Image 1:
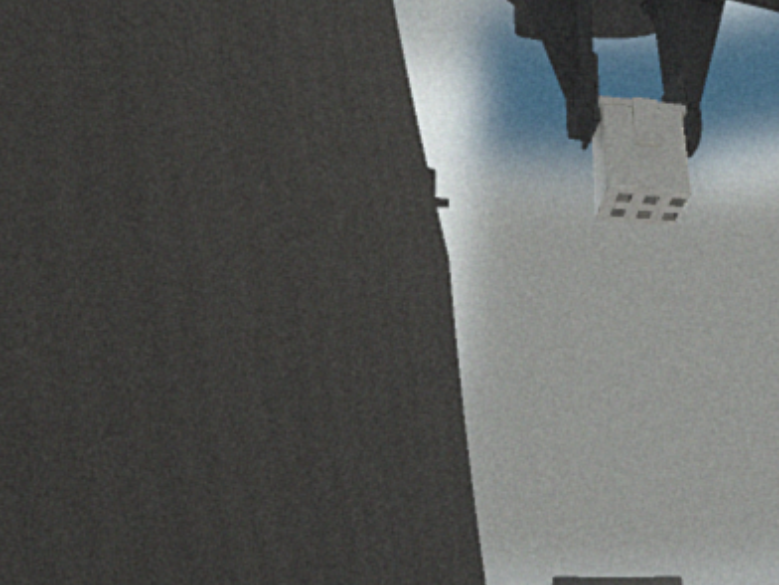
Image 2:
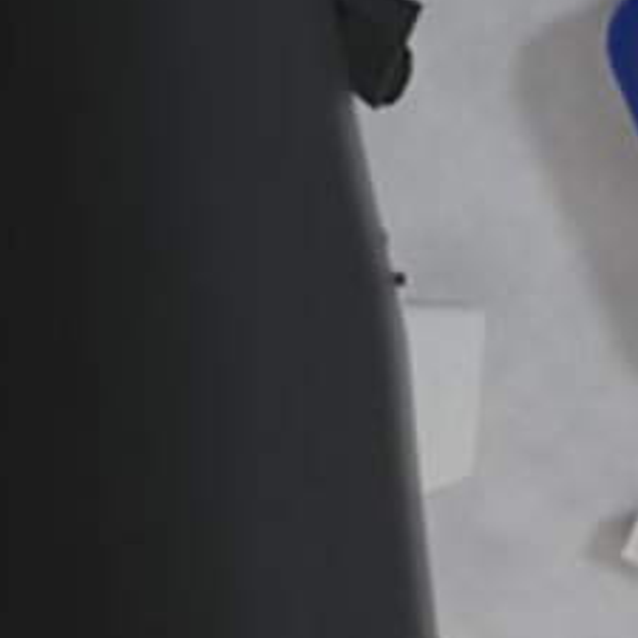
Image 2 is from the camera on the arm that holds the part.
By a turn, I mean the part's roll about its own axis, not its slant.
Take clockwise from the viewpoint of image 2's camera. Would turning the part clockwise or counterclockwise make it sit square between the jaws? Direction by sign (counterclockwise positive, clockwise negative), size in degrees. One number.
5
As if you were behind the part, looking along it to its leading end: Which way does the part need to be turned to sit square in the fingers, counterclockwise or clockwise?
Counterclockwise
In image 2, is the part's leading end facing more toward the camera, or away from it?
Away
